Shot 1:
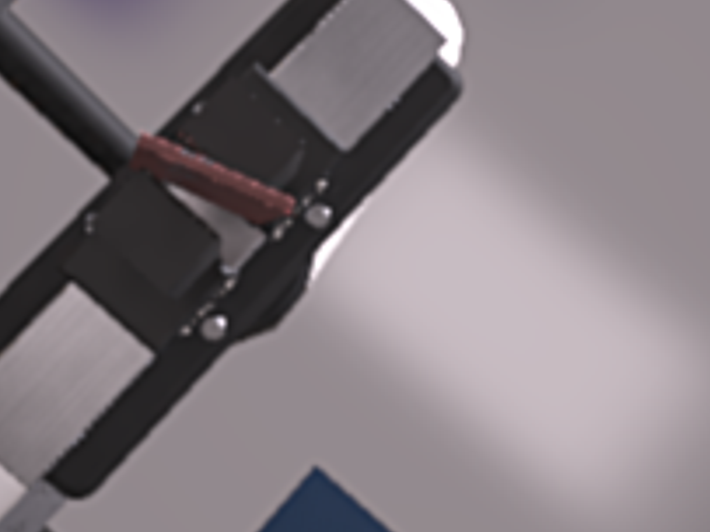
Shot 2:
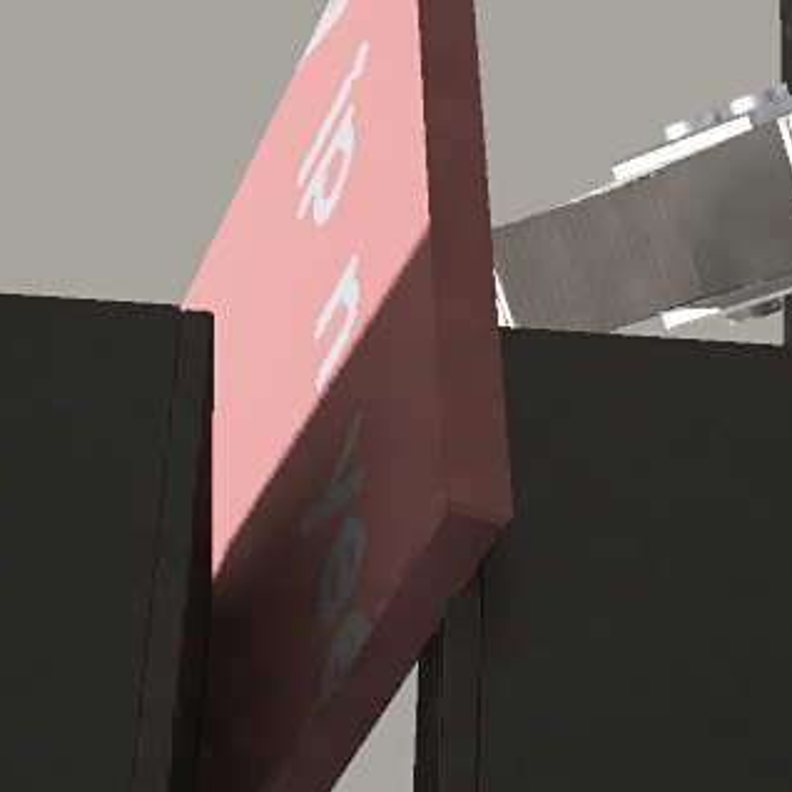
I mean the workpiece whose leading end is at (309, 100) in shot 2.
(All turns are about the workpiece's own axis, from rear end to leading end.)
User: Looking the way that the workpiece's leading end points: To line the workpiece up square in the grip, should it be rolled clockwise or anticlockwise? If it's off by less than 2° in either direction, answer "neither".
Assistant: Anticlockwise
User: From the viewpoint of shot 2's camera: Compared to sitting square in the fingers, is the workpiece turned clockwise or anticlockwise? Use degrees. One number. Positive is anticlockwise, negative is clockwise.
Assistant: -19
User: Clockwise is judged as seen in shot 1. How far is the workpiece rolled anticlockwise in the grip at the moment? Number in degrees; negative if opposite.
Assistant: 19
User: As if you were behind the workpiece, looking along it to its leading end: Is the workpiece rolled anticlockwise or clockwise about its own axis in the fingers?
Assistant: Clockwise
